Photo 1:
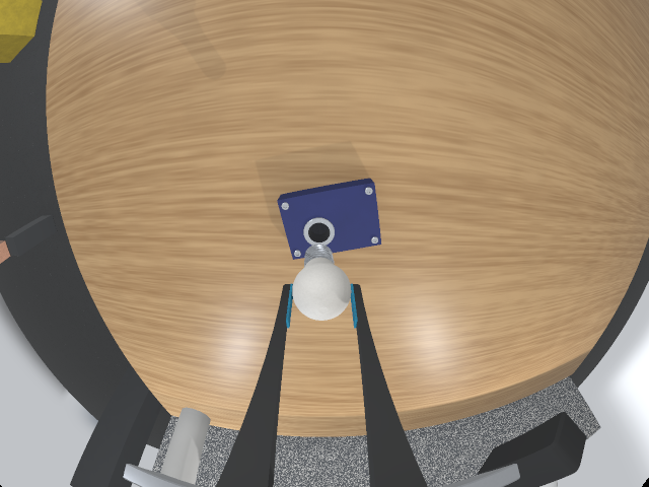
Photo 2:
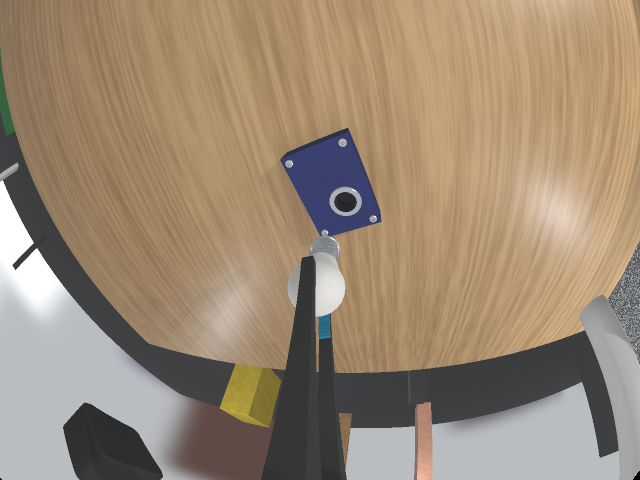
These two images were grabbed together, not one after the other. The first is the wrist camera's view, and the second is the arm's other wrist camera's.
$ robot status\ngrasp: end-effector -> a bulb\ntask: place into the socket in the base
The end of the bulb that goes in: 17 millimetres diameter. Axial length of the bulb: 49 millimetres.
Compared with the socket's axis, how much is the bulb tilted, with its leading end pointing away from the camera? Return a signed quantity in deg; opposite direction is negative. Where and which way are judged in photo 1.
0
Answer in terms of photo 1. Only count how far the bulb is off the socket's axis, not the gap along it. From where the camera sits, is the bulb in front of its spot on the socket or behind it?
in front
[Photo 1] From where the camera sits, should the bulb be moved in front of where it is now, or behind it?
behind
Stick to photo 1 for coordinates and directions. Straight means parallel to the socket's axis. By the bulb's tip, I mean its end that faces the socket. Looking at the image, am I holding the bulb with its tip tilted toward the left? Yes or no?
Yes
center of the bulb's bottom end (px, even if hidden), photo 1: (318, 255)
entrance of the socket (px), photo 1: (319, 232)
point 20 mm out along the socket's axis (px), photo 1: (318, 243)
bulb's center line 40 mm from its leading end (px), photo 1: (322, 297)
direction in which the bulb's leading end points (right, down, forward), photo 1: [-0.06, -0.42, 0.90]
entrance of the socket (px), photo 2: (345, 202)
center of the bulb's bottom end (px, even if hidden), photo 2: (325, 246)
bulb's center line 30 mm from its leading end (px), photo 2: (318, 280)
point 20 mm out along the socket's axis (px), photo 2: (343, 215)
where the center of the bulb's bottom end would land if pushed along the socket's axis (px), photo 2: (334, 203)
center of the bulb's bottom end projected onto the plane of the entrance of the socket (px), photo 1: (319, 222)
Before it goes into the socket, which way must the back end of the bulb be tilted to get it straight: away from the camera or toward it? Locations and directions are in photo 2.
The back end must be tilted 3° away from the camera.
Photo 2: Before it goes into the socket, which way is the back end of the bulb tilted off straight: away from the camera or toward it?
The back end is tilted 3° toward the camera.
